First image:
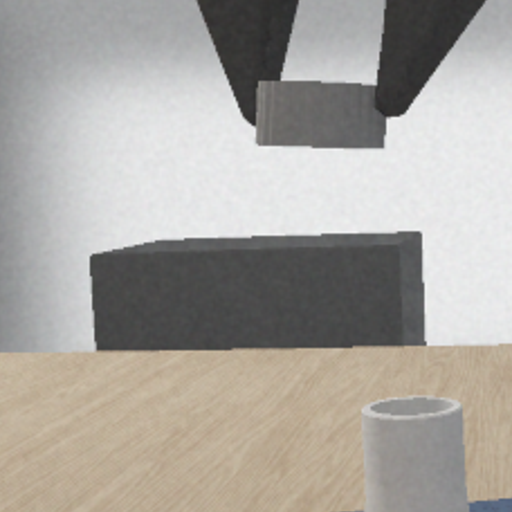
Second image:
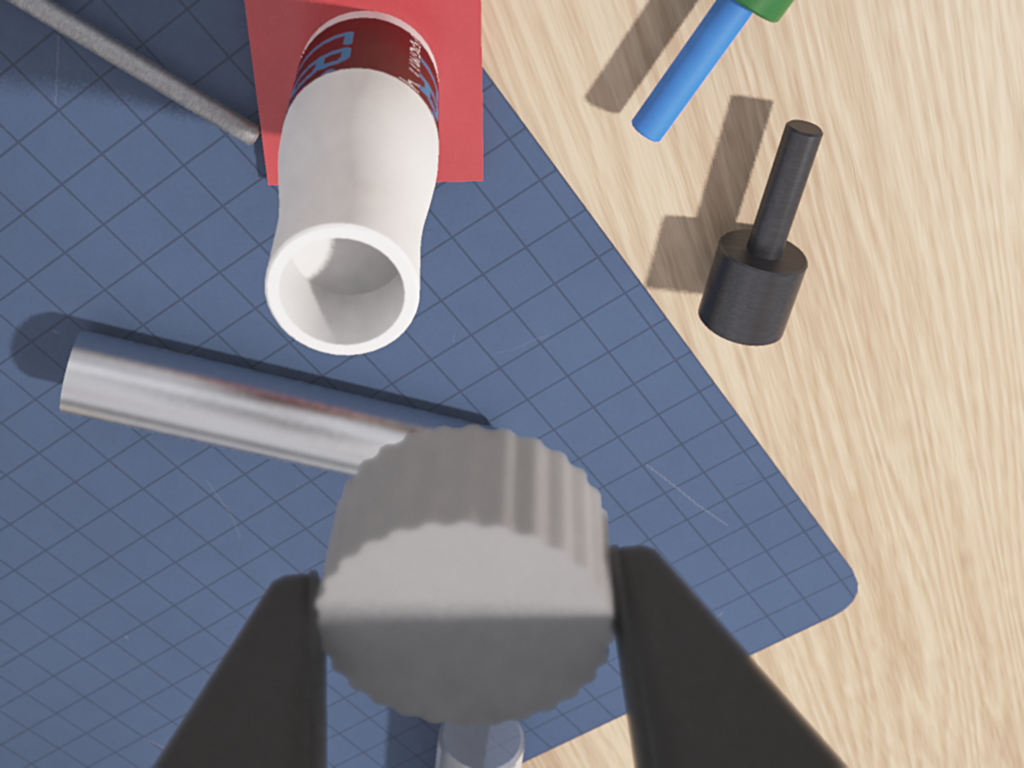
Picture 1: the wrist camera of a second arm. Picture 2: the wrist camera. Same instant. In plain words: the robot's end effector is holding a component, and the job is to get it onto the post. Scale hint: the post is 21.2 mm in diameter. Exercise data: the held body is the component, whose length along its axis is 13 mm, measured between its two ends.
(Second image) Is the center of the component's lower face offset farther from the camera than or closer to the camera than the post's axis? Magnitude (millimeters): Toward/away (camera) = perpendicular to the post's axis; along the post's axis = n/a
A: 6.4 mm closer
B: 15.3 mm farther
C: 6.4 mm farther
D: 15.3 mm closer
A
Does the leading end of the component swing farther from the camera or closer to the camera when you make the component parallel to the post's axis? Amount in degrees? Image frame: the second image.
1° farther
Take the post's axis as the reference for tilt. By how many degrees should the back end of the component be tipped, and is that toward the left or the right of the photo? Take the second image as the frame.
4°, toward the right.
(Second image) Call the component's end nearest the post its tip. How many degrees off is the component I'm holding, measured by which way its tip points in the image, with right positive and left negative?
4°
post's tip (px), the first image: [411, 406]
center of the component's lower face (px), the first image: [320, 147]
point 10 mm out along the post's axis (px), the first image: [409, 358]
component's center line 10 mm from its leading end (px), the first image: [322, 98]
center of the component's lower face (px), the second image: [471, 531]
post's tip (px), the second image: [342, 293]
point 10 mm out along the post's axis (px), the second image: [337, 333]
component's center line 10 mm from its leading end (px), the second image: [466, 607]
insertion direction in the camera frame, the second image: [-0.05, -0.58, 0.81]
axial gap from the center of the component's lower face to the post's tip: 53.9 mm
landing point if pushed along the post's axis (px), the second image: [461, 259]
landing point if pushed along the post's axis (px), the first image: [331, 406]
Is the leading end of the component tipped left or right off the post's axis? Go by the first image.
left
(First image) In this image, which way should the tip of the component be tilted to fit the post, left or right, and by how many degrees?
Right, 4 degrees
